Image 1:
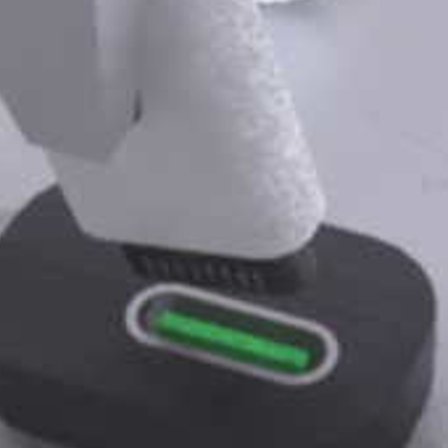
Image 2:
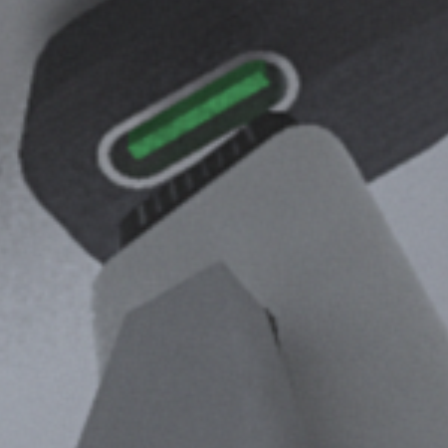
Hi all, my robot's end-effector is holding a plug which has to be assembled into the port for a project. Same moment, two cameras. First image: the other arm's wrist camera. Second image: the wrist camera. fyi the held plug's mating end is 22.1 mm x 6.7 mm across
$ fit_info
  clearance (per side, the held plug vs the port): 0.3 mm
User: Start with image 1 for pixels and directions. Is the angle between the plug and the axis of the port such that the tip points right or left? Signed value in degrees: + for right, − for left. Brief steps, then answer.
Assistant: Tip at (222, 266)
20 mm back along its center line: (167, 134)
If it were straight, that would be at (212, 128)
The difference has a component of 44.8 px left
At about 9.94 px/mm, that's 44.8 / 9.94 = 4.5 mm
Its tail end leans asin(4.5 / 20) = 13° that way, so its tip points right
=> 13

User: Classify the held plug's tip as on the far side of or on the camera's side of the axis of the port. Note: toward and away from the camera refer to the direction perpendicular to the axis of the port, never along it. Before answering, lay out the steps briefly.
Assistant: Image 1: tip at (222, 266), port at (231, 333)
Image 2: tip at (210, 184), port at (198, 120)
Let g be the gap along the axis, d the offset away from image 1's camera, and s the offset to the right in image 1
s ≈ -0.4 mm
In image 1 it looks 7.3 mm out along the axis: 0.67 g + 0.74 d = 7.3
In image 2 it looks 0.9 mm across the axis (right is positive): 0.83 d - 0.55 s = 0.9
Solving: g = 10.0 mm, d = 0.8 mm
=> Far side

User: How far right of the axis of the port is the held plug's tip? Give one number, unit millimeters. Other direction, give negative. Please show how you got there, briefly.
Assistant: Tip at (222, 266), port at (231, 333)
Gap along the axis ≈ 10.0 mm
Pushed straight in, it lands at (227, 328)
Its miss has a component of 3.5 px left
Scale that way ≈ 8.97 px/mm
Offset = 3.5 / 8.97 = 0.4 mm
=> -0.4
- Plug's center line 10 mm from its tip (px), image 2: (228, 242)
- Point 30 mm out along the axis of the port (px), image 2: (211, 353)
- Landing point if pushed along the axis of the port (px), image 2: (206, 120)
